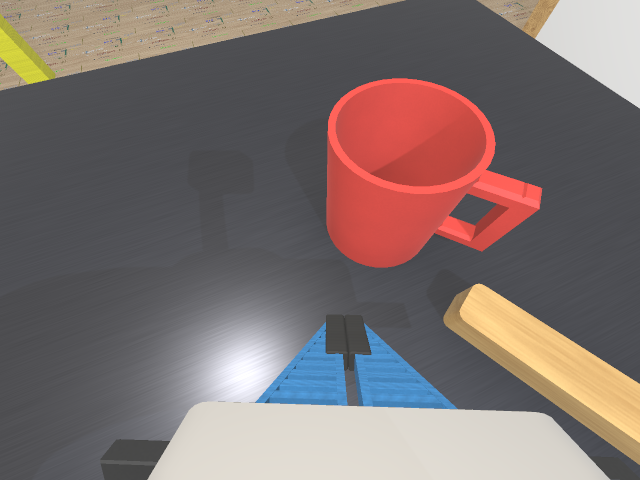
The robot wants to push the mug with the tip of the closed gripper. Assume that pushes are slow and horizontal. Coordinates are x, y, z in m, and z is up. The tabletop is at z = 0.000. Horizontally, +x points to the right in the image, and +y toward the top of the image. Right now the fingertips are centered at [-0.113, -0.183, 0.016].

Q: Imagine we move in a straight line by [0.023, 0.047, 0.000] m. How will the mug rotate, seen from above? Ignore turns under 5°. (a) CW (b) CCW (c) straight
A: c

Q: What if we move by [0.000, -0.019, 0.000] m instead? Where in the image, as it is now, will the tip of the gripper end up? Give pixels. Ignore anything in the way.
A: [345, 361]

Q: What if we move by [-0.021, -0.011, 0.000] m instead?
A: [303, 344]

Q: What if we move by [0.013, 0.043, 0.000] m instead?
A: [361, 248]
